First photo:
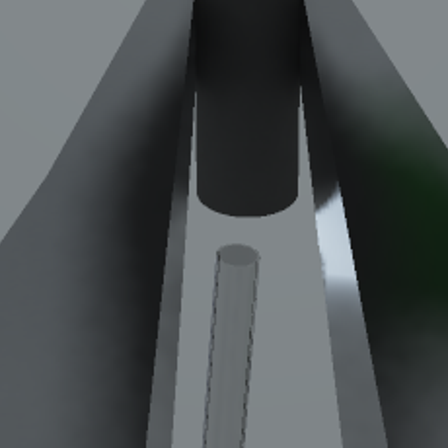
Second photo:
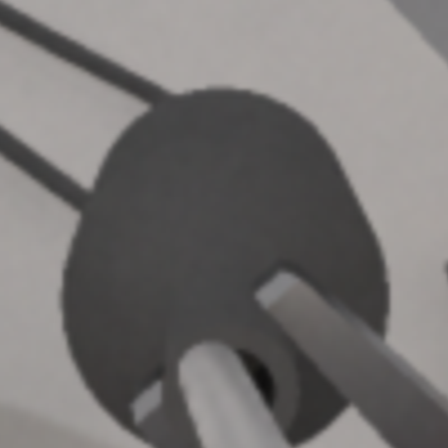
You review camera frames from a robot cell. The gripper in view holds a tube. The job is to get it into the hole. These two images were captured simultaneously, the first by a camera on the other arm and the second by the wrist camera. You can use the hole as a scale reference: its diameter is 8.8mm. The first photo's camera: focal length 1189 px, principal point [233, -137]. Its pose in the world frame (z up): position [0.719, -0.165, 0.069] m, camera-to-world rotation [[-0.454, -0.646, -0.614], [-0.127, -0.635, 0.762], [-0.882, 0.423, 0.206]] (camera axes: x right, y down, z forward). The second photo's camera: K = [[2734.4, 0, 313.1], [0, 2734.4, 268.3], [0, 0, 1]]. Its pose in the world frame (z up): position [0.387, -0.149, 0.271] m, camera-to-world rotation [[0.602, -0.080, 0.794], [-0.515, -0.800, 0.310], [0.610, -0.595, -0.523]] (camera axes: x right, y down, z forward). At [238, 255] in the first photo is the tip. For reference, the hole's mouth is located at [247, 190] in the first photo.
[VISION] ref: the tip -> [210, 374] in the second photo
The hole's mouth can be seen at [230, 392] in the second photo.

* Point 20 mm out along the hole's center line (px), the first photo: [247, 323]
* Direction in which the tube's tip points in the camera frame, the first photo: [0.07, -0.97, -0.22]
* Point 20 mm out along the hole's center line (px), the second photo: [232, 432]
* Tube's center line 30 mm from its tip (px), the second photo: [235, 426]
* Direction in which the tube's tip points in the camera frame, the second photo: [-0.10, -0.11, 0.99]
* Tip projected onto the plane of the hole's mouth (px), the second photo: [210, 352]
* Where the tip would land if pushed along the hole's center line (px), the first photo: [238, 175]

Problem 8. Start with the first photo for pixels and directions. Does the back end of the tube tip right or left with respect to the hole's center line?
Left

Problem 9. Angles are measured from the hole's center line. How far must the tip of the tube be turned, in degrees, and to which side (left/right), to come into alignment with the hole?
4 degrees, left

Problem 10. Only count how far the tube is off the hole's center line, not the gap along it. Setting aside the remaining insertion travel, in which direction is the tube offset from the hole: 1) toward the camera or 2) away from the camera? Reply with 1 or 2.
2

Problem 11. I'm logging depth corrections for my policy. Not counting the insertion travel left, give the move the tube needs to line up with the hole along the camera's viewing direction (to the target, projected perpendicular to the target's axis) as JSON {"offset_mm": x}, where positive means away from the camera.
{"offset_mm": -4.2}

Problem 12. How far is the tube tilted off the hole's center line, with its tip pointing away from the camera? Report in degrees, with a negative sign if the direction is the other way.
1

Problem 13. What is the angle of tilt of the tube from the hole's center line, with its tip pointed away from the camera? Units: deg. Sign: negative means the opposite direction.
1

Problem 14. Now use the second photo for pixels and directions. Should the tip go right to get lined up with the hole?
Yes

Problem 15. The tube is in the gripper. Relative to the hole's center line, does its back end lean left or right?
Right

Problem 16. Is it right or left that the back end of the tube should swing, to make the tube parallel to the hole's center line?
Left

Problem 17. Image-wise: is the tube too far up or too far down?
Too far up

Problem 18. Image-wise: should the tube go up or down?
Down
